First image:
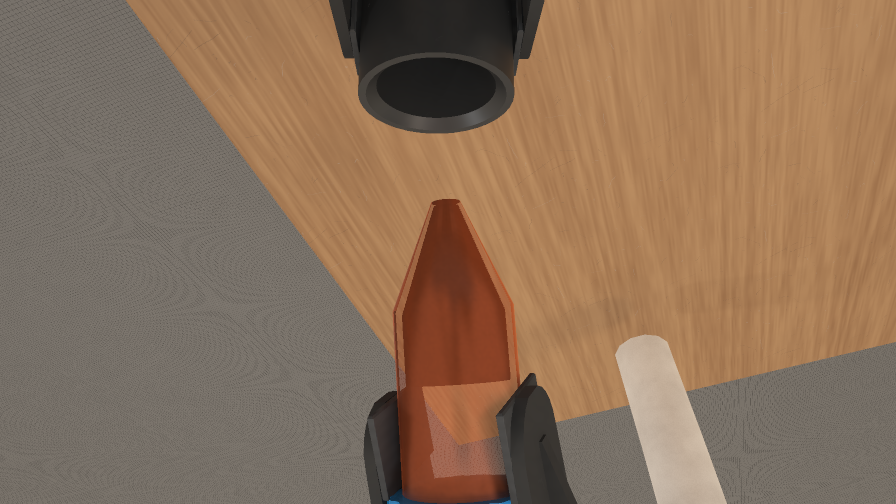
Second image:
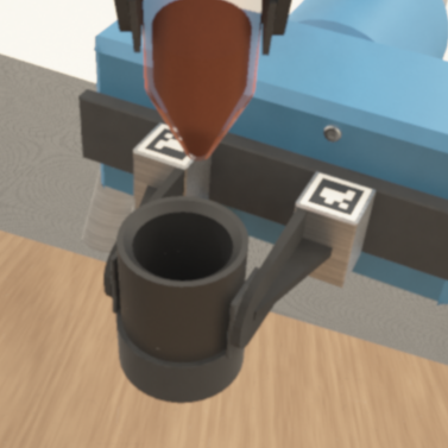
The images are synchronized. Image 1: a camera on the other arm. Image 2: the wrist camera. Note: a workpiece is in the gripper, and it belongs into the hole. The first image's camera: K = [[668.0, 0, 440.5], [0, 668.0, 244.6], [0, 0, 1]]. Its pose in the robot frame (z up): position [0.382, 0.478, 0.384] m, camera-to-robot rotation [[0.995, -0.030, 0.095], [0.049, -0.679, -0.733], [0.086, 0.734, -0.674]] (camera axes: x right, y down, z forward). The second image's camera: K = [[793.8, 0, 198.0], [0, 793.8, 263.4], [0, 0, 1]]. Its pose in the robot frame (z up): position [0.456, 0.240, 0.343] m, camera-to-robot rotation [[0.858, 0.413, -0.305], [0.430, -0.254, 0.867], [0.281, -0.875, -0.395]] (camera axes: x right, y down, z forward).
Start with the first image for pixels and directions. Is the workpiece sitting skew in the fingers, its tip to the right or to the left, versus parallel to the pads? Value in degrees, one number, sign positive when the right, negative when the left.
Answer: 0
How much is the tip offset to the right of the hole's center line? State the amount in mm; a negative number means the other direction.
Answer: 1.8
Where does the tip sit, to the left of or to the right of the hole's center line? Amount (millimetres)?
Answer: 1.8 mm right
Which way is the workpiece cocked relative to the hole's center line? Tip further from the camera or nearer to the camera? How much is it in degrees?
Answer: 8° nearer
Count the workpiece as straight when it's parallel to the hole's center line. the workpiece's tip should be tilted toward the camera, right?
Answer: no
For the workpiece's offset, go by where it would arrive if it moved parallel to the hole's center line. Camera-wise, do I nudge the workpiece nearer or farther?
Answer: farther
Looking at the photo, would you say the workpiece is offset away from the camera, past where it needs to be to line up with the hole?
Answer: No
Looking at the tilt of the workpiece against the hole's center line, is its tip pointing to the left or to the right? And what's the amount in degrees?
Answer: 4° left
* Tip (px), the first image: (445, 202)
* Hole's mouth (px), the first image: (436, 97)
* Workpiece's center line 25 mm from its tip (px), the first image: (455, 340)
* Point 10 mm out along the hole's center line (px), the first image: (435, 143)
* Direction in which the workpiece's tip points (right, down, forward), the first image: [-0.07, -0.98, 0.16]
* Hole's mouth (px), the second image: (182, 238)
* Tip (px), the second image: (198, 151)
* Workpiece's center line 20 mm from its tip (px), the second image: (200, 79)
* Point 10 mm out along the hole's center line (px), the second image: (183, 206)
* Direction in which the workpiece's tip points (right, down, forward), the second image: [-0.02, 0.59, 0.81]
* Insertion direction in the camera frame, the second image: [-0.02, 0.71, 0.70]
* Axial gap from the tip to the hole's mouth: 23.6 mm
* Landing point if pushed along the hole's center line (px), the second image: (196, 232)
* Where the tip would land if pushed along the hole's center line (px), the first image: (445, 88)
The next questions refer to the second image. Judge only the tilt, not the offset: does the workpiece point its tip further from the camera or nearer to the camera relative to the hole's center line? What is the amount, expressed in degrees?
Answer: 9° further
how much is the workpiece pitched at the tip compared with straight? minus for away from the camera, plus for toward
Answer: -9°
